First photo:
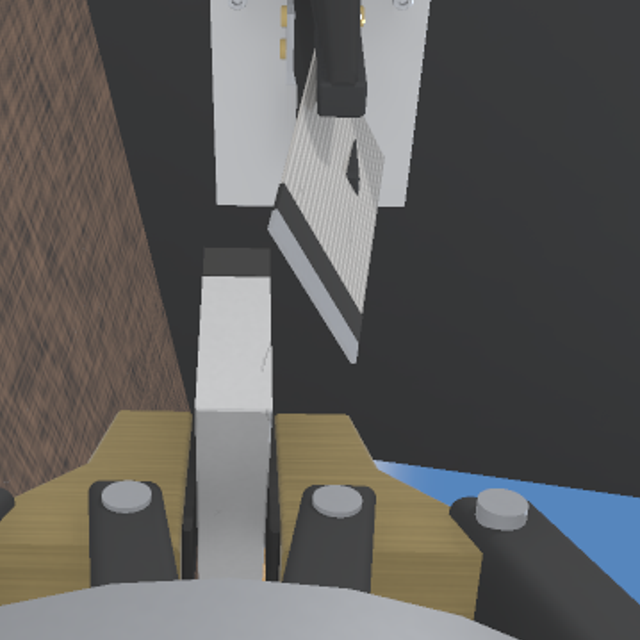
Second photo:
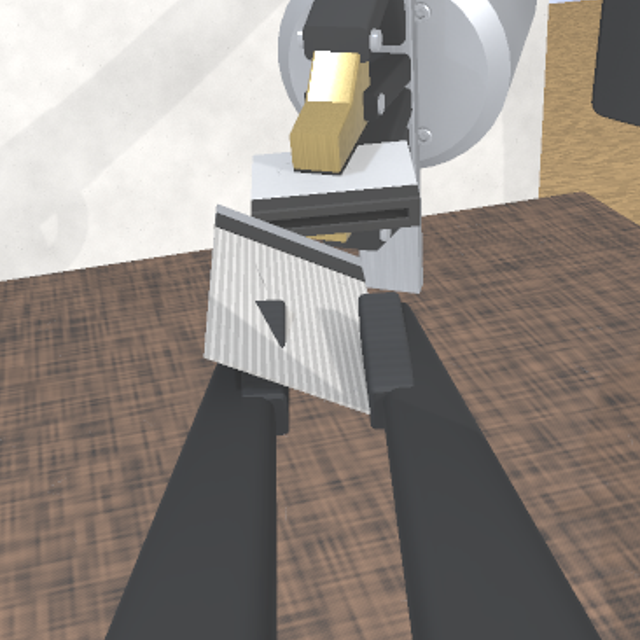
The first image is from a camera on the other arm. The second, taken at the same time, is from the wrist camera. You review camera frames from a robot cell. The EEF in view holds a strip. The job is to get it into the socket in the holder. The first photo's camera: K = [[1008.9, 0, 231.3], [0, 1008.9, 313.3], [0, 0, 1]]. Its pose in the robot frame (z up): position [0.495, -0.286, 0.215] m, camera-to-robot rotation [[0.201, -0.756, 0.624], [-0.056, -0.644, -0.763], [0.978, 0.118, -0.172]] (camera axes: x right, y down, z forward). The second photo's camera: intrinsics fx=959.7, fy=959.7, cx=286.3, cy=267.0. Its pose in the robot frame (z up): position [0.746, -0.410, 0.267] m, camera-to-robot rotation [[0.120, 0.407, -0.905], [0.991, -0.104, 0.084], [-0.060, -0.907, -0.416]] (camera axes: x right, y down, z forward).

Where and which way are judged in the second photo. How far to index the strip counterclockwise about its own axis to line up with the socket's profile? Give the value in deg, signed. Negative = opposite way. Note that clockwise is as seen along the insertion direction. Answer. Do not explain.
+29
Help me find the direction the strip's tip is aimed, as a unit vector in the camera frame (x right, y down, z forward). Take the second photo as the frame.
[-0.04, -0.43, 0.90]
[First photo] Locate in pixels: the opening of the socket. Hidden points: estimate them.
[234, 354]
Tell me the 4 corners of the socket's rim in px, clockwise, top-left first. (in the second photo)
[264, 222], [408, 208], [408, 217], [265, 231]
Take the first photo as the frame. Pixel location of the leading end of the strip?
[314, 299]
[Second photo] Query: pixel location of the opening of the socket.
[336, 220]
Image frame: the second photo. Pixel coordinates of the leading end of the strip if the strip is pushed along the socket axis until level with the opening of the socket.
[287, 176]
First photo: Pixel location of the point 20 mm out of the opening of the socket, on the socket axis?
[236, 249]
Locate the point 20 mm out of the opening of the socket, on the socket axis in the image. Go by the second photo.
[342, 278]
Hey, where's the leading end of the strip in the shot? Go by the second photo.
[288, 232]
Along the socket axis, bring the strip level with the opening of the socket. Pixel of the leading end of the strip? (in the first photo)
[320, 404]
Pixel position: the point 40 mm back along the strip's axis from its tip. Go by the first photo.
[345, 136]
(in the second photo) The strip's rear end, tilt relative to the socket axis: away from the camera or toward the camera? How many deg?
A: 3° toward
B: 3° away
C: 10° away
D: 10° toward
D
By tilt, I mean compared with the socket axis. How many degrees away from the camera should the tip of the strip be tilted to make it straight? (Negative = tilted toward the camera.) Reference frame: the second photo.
-10°
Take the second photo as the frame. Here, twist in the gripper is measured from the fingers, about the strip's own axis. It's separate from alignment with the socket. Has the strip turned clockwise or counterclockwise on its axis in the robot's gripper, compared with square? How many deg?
Clockwise, 27°
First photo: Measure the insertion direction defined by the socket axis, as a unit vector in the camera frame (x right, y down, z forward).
[-0.02, 0.68, -0.73]
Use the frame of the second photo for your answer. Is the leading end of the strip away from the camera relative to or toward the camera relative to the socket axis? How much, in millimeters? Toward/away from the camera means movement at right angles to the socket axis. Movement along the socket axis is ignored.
Toward, 10.8 mm
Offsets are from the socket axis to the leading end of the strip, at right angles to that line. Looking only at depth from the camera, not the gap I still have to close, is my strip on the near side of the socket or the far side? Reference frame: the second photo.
It's on the near side.
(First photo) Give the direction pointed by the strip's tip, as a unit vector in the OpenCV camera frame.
[-0.19, 0.70, -0.69]
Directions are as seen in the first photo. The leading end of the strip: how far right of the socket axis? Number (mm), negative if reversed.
+10.5
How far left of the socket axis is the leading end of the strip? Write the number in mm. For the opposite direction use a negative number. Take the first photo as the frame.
-10.5
